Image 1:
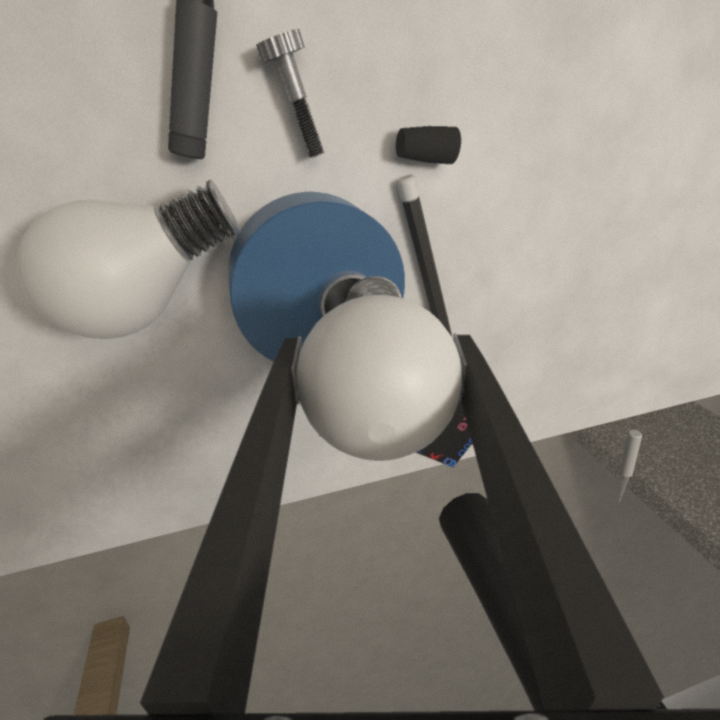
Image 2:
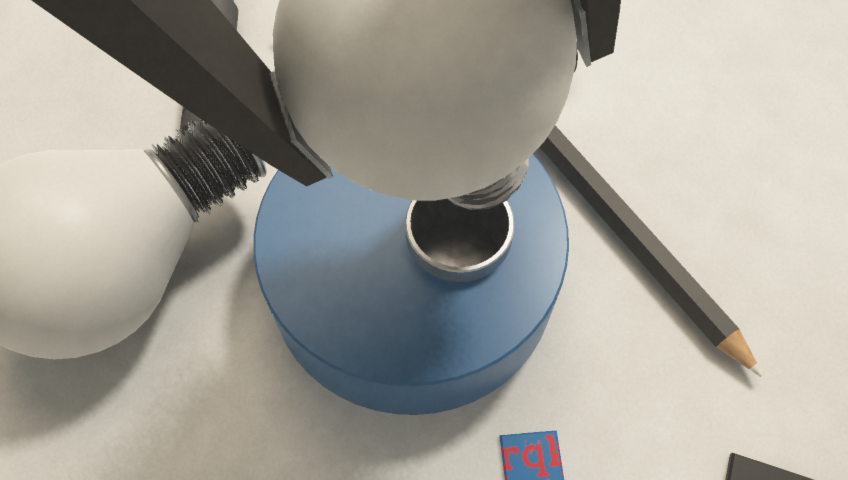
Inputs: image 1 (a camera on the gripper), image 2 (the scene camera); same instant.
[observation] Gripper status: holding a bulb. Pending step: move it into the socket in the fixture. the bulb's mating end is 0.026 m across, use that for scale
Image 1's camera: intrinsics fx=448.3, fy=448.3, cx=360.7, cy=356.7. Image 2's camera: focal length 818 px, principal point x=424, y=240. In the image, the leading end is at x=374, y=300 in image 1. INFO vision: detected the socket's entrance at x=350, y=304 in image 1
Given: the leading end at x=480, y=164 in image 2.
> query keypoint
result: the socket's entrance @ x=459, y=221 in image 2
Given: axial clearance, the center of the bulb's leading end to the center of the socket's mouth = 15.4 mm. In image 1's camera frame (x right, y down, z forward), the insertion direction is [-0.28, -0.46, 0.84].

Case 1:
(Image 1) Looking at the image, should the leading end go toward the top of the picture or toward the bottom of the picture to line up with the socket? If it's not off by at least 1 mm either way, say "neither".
down
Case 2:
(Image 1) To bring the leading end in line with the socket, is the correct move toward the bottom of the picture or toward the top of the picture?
down
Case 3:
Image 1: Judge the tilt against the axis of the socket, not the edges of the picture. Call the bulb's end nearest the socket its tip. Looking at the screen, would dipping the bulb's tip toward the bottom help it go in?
Yes
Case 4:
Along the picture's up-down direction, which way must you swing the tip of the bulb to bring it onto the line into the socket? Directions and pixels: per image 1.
Downward
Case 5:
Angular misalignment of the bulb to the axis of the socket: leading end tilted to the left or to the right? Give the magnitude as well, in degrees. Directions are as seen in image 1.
16 degrees right
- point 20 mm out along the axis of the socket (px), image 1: x=362, y=320
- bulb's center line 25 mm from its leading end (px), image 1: x=375, y=327
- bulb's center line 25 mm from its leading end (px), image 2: x=461, y=124
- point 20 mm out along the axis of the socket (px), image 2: x=463, y=184
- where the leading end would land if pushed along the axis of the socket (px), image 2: x=477, y=193
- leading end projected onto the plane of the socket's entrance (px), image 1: x=364, y=289
